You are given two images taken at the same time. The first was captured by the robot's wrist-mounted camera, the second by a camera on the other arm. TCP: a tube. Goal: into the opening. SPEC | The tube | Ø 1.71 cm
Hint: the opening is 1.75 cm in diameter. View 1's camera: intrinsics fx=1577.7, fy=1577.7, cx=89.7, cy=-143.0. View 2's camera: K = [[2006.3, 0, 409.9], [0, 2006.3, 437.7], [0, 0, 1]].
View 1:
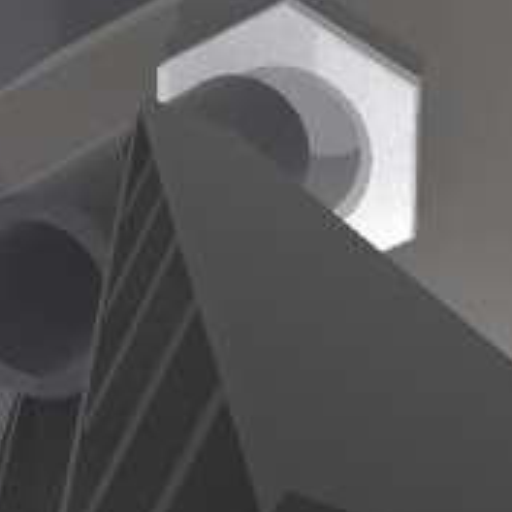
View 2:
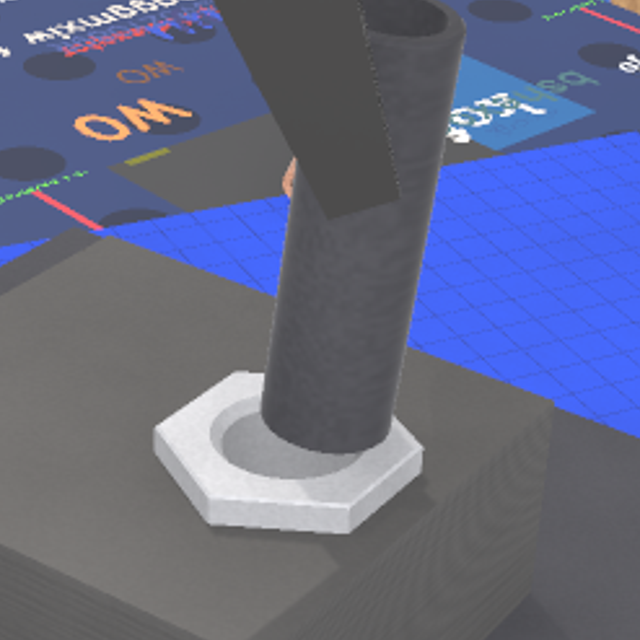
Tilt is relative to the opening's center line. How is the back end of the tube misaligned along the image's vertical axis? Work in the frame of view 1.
Tilted up
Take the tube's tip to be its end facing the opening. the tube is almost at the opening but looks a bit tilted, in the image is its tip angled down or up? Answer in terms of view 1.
its tip is angled down.
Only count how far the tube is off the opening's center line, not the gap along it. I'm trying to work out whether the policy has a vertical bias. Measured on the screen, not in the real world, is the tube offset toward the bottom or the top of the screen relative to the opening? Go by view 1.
Top
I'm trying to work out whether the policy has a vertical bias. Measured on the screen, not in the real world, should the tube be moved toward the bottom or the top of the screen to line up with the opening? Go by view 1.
Bottom
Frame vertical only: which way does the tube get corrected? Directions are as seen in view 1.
Toward the bottom
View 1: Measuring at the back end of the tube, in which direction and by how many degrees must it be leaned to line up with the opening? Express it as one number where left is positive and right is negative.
-4°
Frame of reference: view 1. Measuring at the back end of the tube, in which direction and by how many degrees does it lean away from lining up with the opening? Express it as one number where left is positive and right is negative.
+4°
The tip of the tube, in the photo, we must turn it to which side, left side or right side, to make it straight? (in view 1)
left
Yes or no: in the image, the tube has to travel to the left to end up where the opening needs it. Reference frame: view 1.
No
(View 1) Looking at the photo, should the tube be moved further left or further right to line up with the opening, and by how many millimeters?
Further right, 4.9 mm
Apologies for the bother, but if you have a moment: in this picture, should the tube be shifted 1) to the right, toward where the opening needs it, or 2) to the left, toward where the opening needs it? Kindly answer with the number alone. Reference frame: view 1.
1
